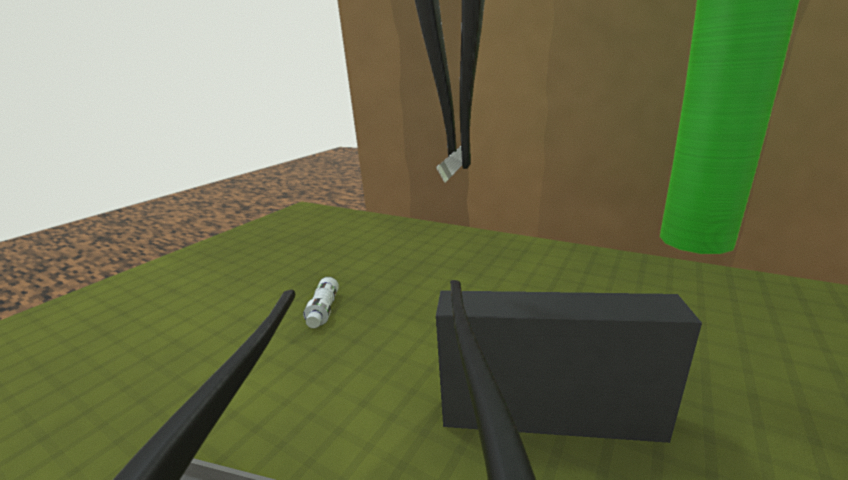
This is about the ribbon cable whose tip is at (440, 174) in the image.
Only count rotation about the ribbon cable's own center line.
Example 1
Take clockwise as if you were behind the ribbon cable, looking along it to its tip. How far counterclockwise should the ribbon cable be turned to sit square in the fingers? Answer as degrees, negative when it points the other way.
28
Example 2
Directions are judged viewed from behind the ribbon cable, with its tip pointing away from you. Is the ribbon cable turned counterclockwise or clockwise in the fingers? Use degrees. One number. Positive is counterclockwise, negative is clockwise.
-28
